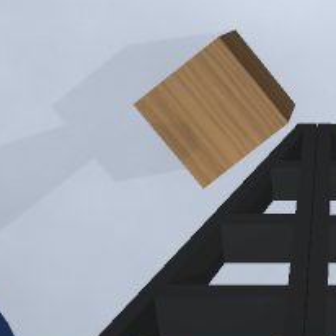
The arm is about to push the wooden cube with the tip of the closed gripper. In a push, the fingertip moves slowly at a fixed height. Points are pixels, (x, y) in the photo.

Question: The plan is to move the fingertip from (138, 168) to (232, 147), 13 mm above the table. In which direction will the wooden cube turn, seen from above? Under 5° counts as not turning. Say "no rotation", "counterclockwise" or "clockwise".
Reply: counterclockwise
